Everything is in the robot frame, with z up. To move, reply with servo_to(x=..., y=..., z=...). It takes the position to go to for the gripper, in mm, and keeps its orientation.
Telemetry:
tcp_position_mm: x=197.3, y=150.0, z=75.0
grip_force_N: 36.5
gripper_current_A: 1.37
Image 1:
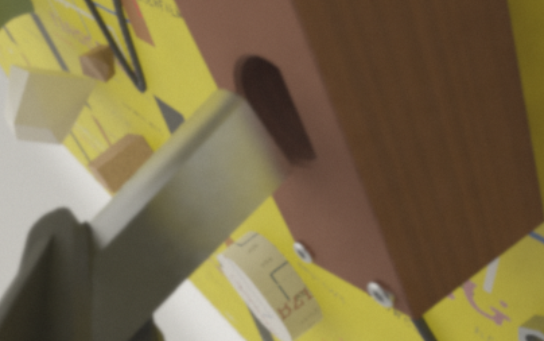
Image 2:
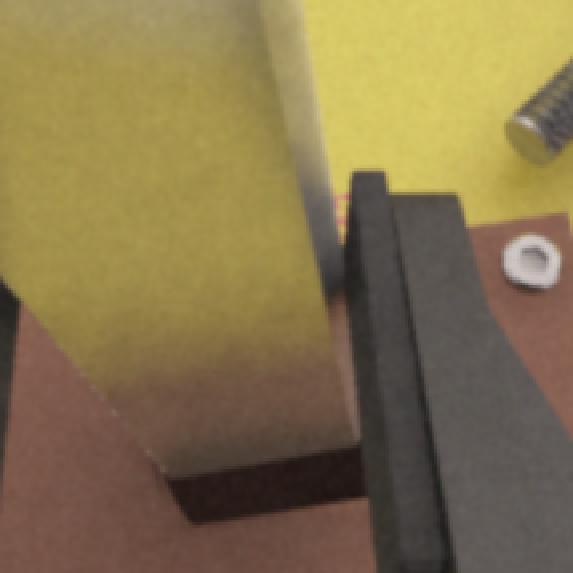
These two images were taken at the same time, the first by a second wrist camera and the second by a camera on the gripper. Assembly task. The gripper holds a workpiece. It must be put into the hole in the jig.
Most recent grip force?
36.5 N
